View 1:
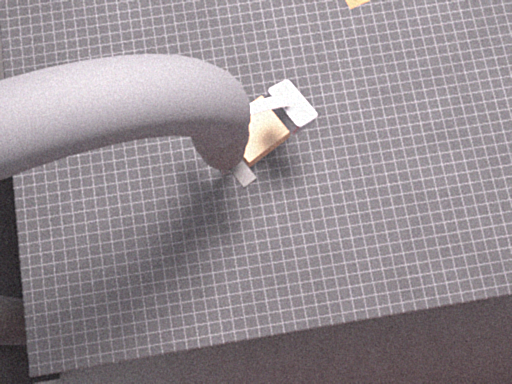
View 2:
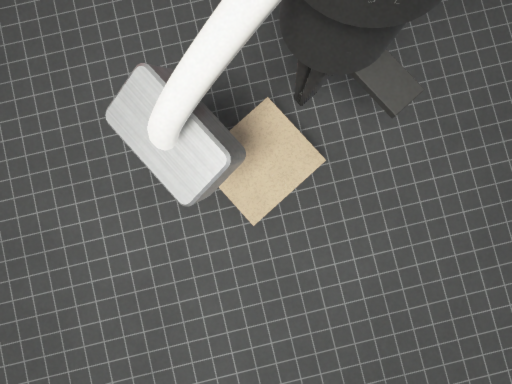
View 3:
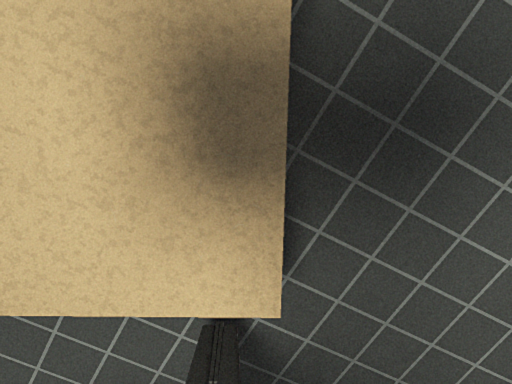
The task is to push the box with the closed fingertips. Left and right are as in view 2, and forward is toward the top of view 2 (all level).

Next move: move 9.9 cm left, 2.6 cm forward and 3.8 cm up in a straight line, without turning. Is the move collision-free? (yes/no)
yes
